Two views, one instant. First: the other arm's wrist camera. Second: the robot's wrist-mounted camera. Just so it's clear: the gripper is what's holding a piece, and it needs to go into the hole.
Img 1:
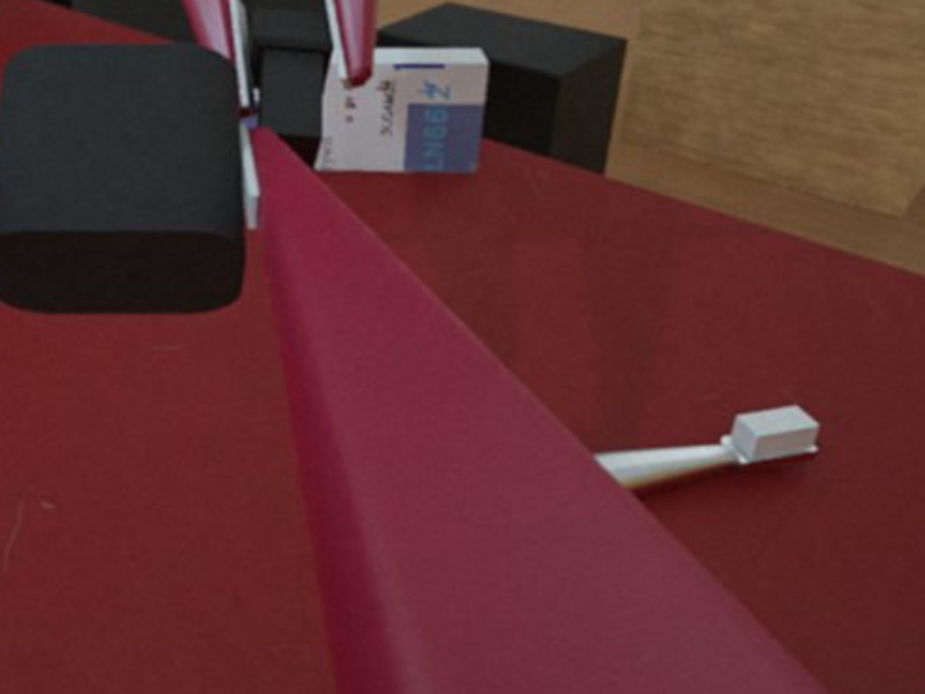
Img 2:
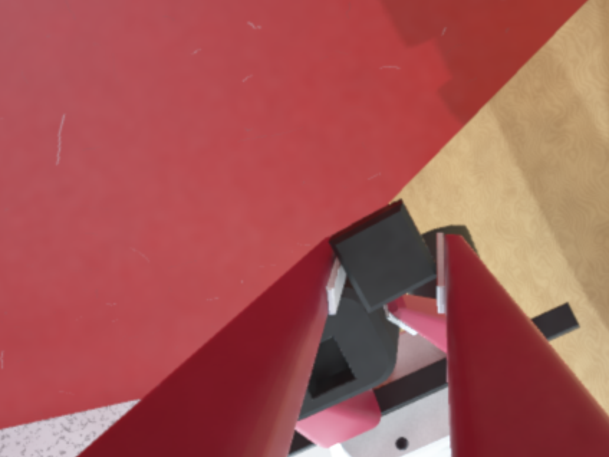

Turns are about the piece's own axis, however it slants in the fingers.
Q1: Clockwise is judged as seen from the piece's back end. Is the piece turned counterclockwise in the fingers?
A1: yes
